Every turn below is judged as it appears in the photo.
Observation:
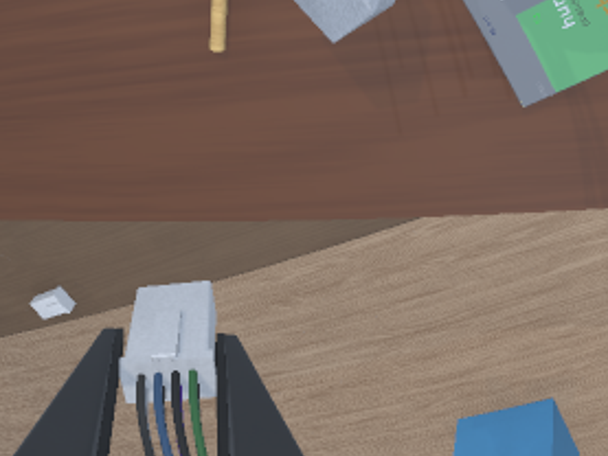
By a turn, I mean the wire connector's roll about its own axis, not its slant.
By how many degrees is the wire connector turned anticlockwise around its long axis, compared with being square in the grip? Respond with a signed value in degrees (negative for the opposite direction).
12
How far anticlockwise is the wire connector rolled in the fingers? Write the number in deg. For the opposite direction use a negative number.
12
